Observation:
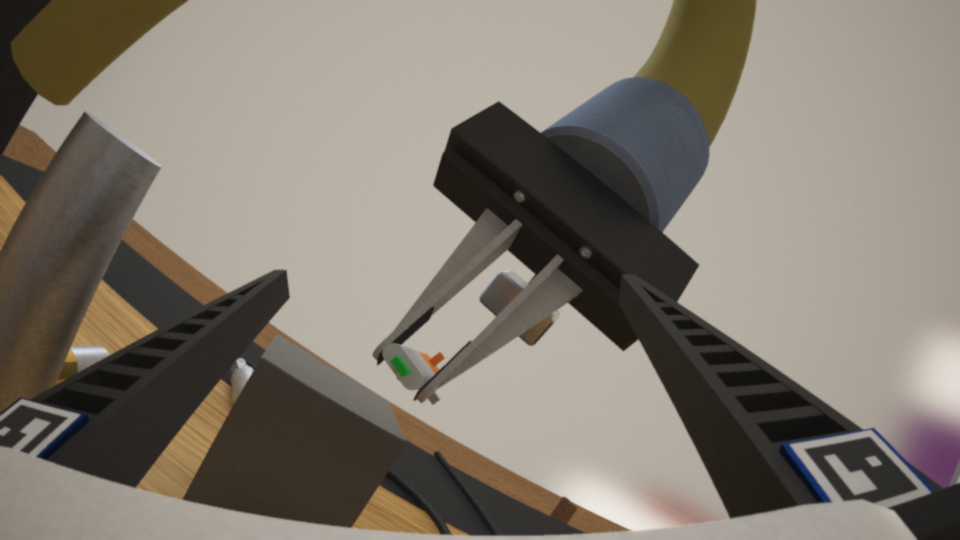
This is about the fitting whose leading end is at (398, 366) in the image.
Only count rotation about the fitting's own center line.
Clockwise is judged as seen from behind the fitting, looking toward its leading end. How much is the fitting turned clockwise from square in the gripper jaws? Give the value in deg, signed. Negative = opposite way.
-9.9

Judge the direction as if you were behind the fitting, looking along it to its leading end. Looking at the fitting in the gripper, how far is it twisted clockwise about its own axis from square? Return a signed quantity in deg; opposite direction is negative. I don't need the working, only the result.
-9.9

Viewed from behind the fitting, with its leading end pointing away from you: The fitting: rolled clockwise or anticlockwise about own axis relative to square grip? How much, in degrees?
Anticlockwise, 9.9 deg
